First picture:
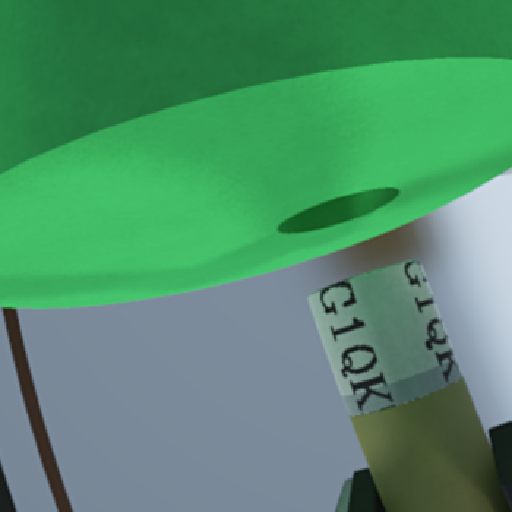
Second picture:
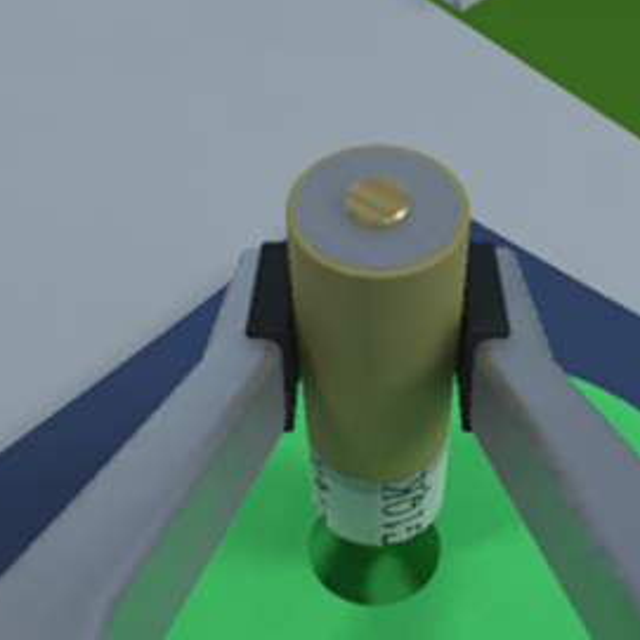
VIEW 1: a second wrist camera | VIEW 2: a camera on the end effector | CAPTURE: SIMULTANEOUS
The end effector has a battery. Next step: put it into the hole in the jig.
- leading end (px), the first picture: (363, 278)
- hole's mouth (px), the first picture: (339, 211)
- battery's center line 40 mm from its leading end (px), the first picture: (441, 487)
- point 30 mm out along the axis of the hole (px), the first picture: (397, 377)
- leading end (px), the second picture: (377, 490)
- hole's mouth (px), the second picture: (374, 547)
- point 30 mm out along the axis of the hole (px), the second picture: (373, 466)
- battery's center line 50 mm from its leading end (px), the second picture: (377, 310)
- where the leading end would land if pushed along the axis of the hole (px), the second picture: (377, 520)
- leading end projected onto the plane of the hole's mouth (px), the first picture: (342, 217)
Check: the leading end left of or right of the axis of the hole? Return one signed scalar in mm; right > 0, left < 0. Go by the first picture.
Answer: +0.3
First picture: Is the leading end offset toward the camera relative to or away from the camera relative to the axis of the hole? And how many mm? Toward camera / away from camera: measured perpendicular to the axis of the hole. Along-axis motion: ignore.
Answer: away, 5.5 mm
